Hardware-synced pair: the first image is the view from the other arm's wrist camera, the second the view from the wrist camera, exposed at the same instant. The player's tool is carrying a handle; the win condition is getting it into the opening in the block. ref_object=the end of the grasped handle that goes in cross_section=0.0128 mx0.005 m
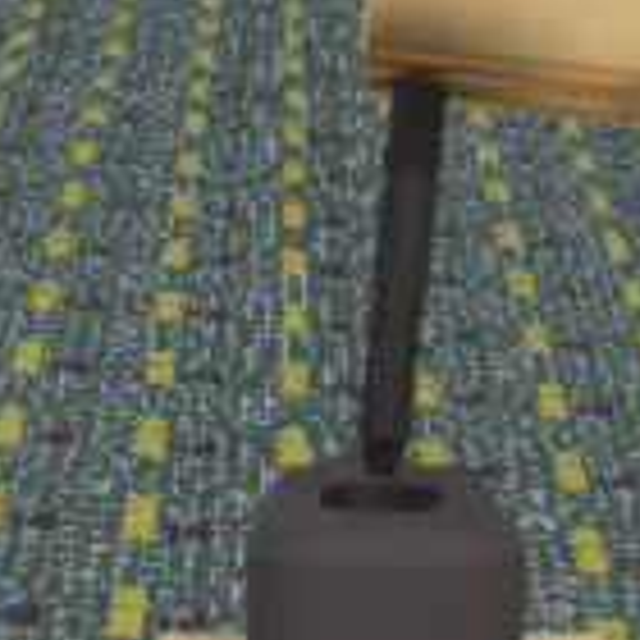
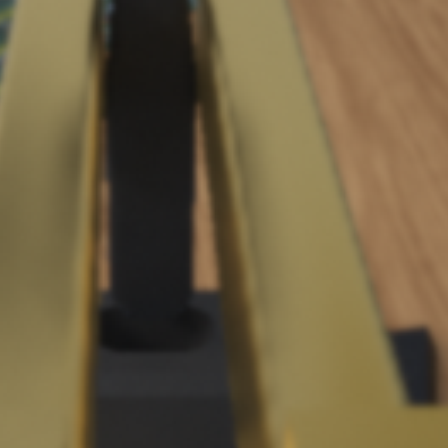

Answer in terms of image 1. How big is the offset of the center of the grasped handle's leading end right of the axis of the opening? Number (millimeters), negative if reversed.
0
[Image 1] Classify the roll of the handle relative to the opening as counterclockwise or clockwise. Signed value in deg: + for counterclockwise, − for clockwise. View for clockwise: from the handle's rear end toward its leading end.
0
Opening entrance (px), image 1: [381, 496]
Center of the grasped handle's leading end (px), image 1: [379, 471]
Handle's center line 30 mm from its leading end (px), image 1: [412, 145]
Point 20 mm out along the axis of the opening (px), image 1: [383, 282]
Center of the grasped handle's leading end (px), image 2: [151, 312]
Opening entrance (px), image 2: [151, 327]
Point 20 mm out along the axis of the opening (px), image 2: [151, 208]
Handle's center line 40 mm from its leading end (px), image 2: [150, 76]
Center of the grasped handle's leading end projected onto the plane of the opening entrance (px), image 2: [151, 326]
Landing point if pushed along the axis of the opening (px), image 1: [378, 496]
